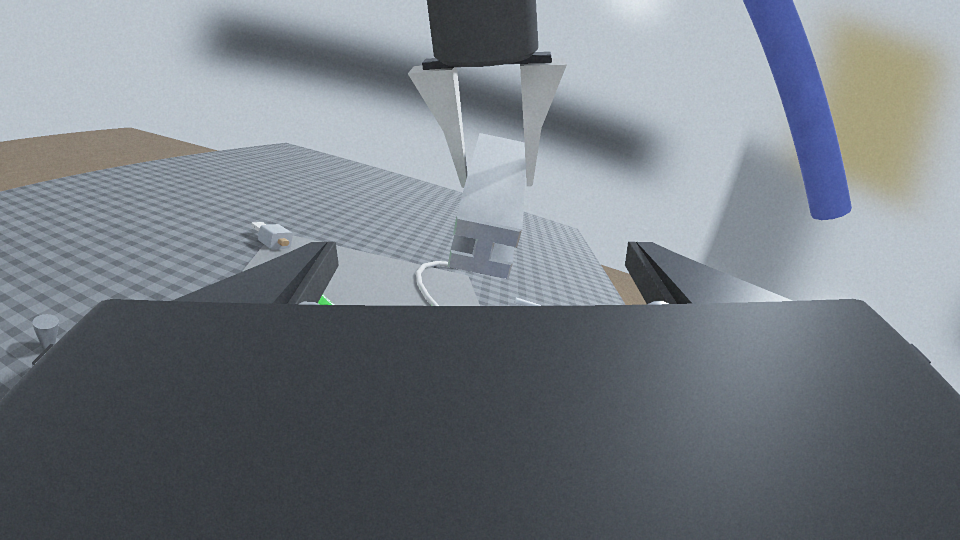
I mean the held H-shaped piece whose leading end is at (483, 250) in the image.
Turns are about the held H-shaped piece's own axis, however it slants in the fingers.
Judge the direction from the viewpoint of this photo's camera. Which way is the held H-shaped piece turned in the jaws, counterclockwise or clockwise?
Clockwise
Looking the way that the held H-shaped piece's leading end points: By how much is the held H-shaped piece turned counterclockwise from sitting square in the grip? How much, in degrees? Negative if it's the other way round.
15
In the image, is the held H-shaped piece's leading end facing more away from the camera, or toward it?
Toward
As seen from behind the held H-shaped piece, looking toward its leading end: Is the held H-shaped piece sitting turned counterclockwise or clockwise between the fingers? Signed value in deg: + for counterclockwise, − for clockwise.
15
